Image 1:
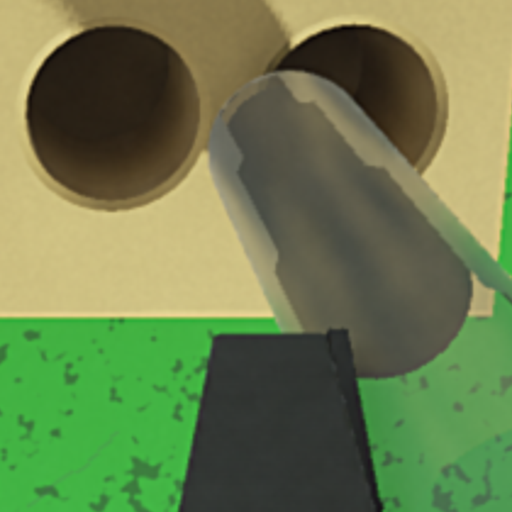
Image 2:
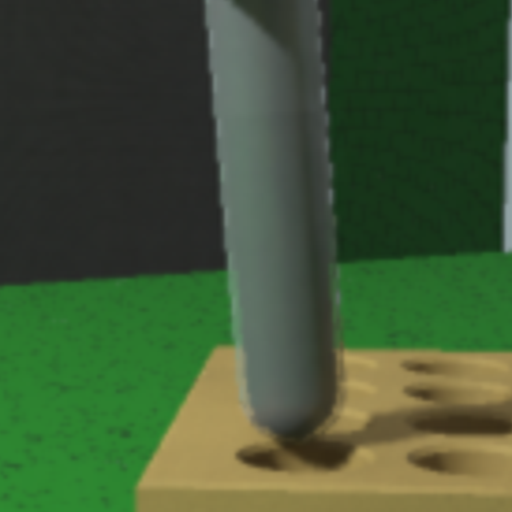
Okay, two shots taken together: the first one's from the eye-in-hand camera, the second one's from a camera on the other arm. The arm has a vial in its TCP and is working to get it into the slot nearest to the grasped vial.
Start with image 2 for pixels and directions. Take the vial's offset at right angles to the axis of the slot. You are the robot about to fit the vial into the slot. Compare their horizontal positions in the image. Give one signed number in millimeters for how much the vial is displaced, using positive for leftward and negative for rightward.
+1.4 mm

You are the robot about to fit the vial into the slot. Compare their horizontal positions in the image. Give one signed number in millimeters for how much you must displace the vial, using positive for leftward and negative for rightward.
-1.4 mm

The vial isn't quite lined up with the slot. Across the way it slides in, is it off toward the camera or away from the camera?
away

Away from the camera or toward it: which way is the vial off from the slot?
away

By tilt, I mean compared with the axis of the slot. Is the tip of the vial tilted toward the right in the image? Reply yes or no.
yes

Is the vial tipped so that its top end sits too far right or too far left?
left

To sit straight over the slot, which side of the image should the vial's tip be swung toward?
Left
